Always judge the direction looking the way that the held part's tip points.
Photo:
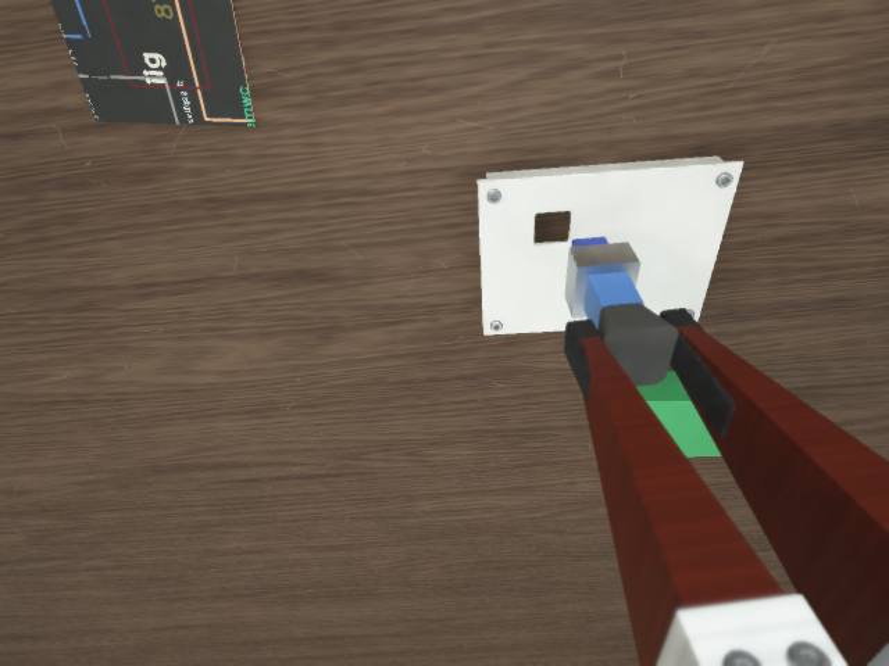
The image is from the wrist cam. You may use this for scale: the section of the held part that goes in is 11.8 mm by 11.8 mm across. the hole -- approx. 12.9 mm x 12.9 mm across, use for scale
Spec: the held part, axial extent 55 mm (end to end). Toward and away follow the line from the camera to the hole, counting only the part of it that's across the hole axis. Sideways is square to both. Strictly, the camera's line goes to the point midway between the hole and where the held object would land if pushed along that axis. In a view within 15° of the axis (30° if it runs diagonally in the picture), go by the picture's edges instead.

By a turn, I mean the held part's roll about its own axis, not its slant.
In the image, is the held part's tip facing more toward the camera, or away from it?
away

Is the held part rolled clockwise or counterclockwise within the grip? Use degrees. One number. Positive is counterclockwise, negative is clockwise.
0
